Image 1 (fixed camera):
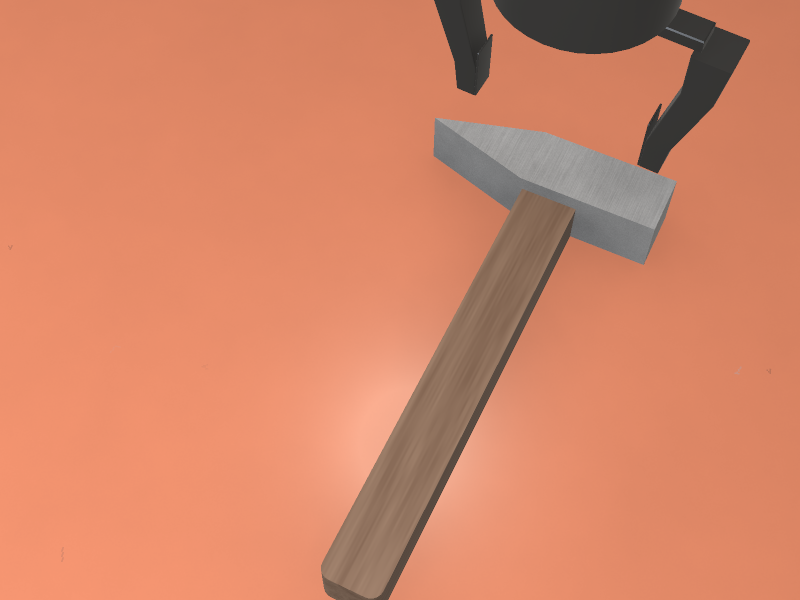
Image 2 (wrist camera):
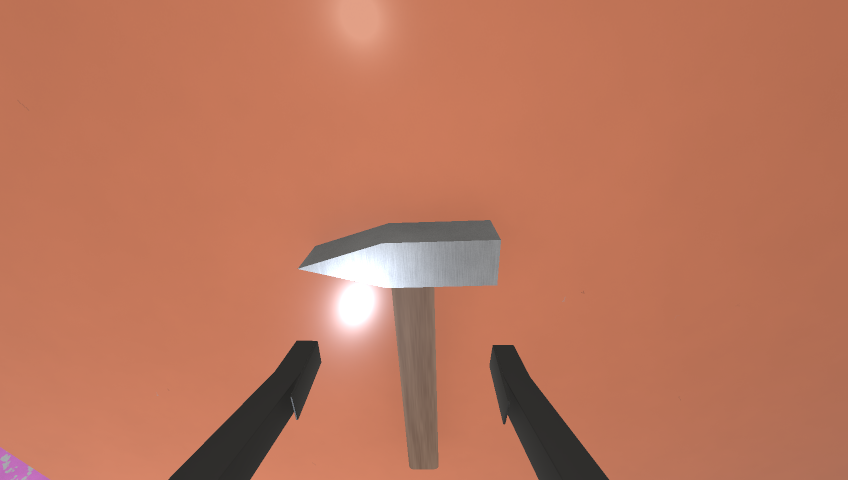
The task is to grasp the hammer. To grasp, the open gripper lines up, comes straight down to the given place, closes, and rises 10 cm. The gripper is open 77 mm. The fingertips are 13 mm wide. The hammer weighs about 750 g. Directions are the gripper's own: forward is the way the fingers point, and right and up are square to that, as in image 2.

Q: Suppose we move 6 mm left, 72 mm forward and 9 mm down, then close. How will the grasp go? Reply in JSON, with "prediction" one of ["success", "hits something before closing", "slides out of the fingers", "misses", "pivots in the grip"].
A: {"prediction": "success"}
